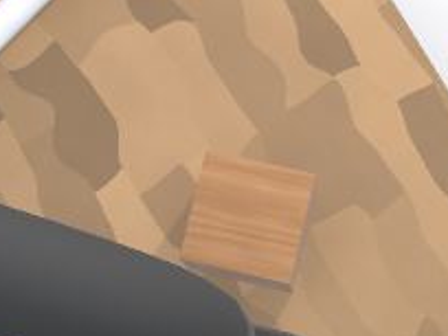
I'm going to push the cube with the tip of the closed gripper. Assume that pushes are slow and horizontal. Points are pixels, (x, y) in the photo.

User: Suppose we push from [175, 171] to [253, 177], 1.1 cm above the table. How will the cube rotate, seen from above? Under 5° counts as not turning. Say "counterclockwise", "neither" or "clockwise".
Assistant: clockwise
